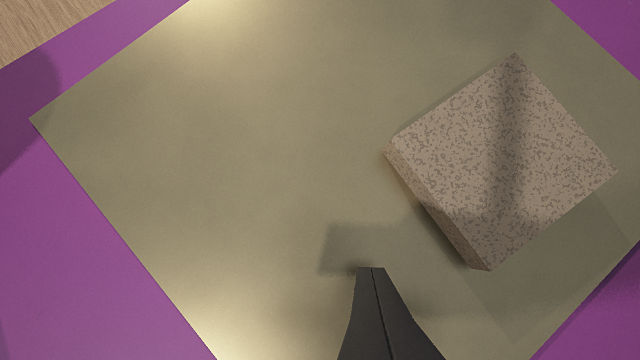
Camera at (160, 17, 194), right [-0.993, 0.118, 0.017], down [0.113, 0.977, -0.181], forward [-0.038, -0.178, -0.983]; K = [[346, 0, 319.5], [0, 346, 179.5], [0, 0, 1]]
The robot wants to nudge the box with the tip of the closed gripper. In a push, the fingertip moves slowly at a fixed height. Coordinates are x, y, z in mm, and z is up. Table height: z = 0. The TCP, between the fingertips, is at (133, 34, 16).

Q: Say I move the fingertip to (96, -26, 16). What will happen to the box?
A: It slides, and turns clockwise by about 20° (seen from above).

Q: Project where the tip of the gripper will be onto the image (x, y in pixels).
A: (422, 148)

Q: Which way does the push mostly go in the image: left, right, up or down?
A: up

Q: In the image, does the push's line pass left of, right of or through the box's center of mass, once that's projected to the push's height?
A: Left of it
